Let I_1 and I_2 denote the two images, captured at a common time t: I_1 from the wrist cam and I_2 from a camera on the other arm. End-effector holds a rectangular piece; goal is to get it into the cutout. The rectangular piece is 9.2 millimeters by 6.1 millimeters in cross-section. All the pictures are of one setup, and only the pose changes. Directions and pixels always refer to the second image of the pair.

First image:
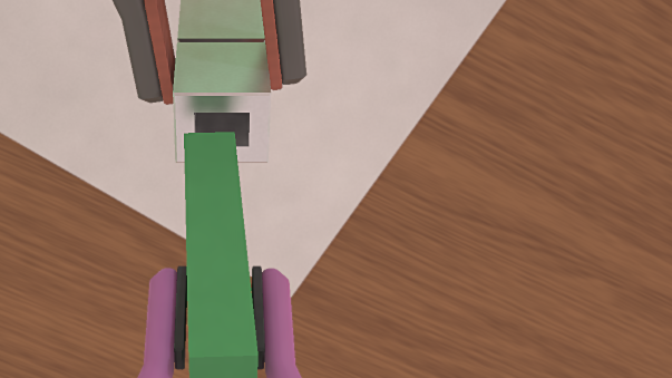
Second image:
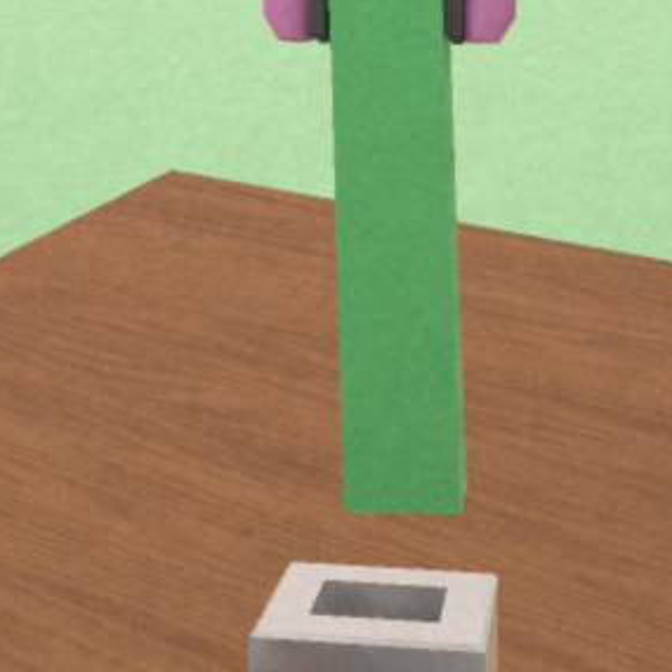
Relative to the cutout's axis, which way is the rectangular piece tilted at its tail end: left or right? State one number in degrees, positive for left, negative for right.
2
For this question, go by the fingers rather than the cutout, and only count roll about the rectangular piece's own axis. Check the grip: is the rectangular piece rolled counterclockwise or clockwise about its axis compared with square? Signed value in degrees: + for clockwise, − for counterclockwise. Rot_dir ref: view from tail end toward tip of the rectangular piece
0
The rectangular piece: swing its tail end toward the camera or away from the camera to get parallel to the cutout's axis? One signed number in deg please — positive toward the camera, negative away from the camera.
1
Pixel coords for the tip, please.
(406, 500)
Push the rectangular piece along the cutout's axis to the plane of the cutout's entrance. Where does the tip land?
(406, 608)

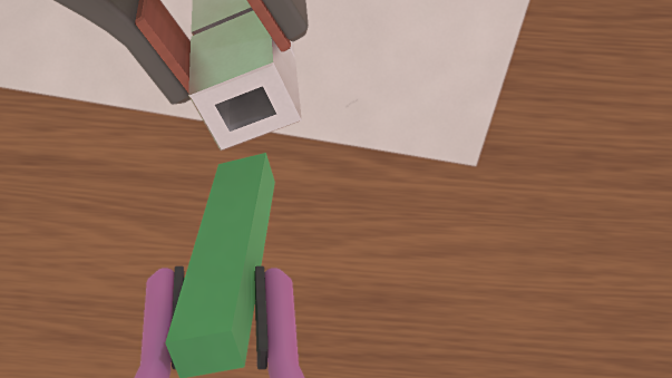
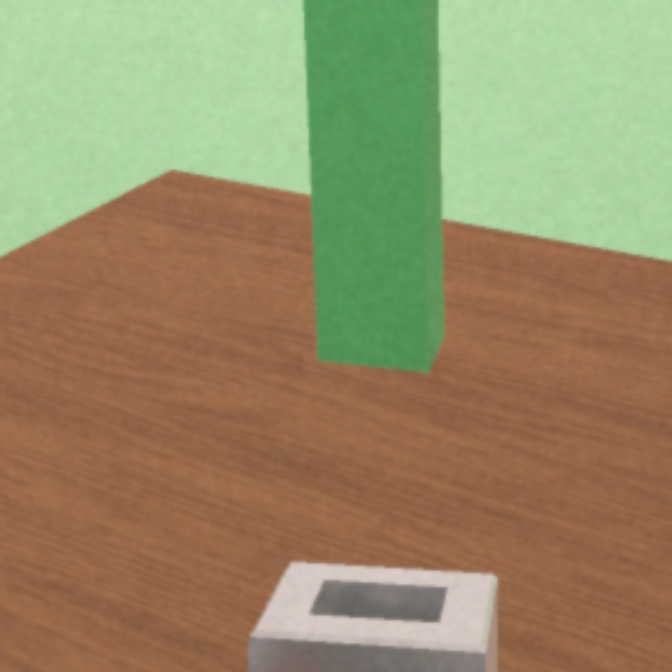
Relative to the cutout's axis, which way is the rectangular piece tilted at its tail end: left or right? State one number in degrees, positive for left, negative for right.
2
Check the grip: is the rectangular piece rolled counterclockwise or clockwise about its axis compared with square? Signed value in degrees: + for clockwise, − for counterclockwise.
-17
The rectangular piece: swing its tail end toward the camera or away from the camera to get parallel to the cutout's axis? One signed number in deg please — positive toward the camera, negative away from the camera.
-16
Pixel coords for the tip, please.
(382, 348)
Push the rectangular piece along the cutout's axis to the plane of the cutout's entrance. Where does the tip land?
(380, 602)

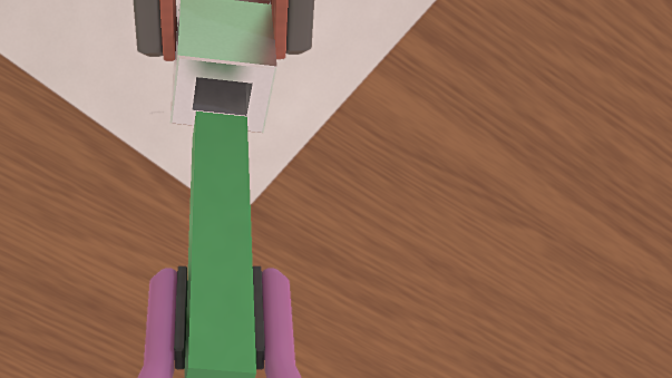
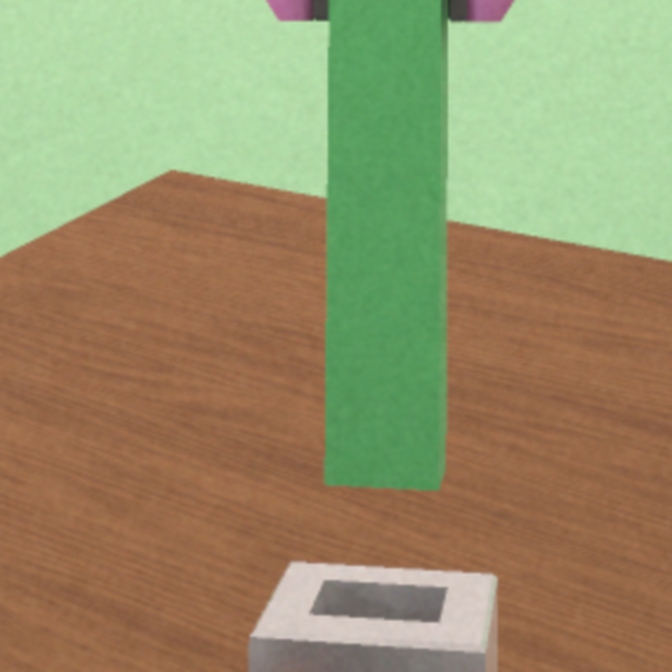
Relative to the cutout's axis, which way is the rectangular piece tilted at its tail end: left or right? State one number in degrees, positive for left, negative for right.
0
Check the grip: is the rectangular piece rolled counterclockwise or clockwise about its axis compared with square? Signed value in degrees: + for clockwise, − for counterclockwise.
7
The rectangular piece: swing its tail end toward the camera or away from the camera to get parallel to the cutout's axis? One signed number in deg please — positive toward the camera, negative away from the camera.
0
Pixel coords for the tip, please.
(386, 476)
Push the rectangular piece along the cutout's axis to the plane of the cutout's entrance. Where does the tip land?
(385, 602)

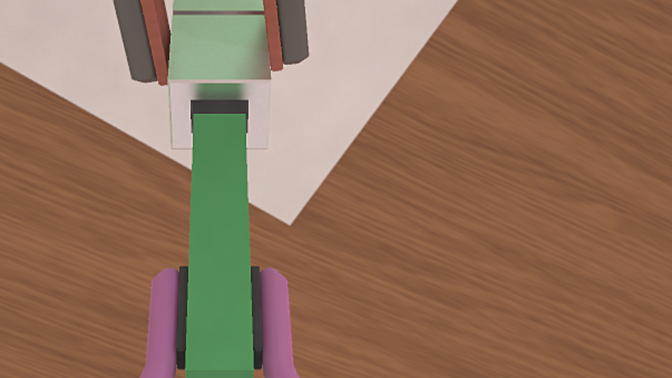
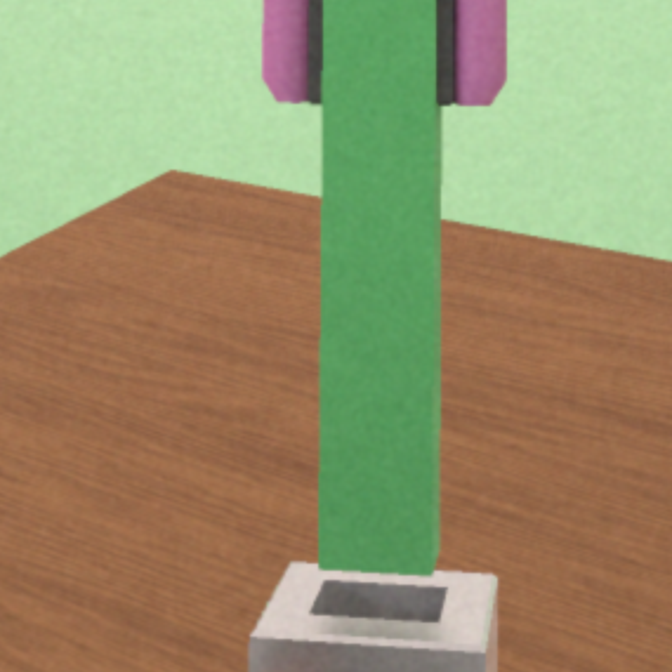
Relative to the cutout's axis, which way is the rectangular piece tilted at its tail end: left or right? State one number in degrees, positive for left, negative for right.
0
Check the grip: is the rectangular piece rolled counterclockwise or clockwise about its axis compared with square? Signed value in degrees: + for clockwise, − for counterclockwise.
0
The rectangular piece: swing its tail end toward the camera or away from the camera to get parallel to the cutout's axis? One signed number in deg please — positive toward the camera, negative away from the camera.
0
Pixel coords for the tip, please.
(380, 559)
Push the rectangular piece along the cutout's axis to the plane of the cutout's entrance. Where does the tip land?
(379, 600)

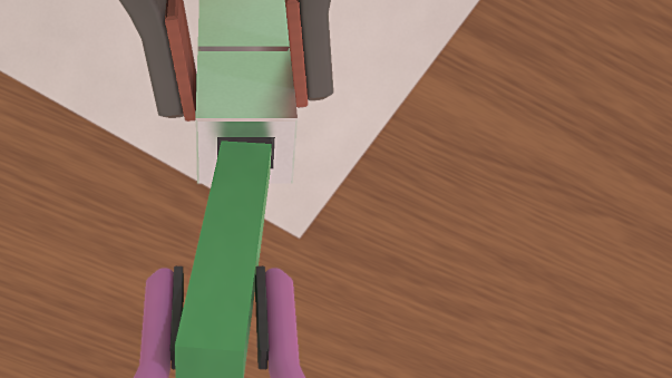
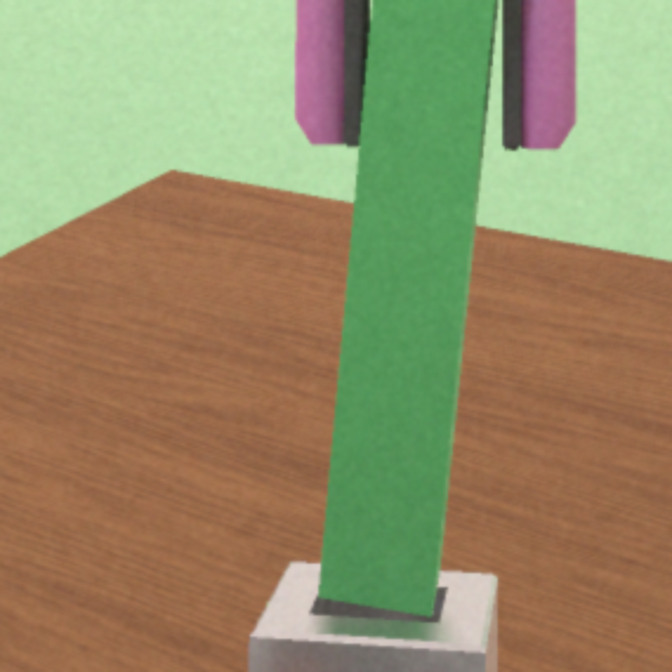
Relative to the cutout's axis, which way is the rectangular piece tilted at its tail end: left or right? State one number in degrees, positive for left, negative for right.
-5
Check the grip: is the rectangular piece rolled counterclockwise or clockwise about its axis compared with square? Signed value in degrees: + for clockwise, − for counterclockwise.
1
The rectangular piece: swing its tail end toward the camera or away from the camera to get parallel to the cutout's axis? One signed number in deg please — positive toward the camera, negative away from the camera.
-10
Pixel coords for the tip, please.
(379, 586)
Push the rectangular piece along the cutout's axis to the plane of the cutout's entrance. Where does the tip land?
(379, 600)
